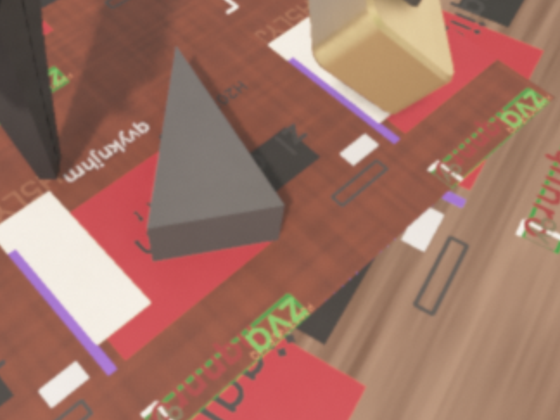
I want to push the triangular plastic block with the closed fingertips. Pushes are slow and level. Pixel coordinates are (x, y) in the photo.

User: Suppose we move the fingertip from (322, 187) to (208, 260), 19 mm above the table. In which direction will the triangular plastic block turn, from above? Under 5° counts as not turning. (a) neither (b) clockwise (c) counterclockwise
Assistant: b
